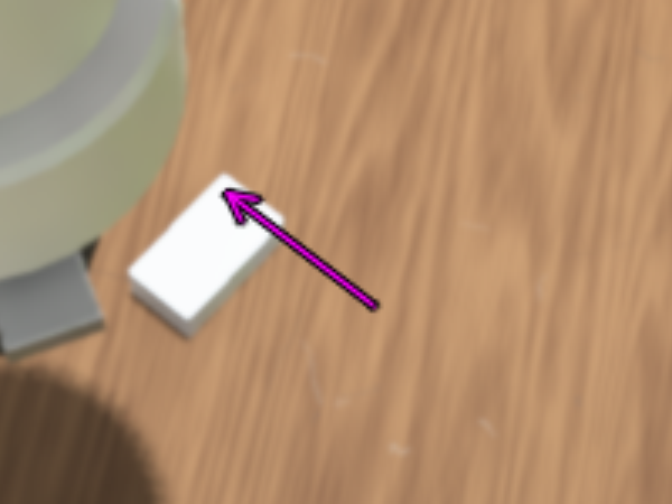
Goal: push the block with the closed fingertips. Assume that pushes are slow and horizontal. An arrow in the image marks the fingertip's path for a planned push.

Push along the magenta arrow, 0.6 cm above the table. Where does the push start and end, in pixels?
From (373, 305) to (228, 193)

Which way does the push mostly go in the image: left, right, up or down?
left

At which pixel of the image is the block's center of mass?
(207, 255)

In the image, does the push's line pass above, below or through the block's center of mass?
Above it

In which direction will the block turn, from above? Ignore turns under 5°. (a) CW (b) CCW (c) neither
b
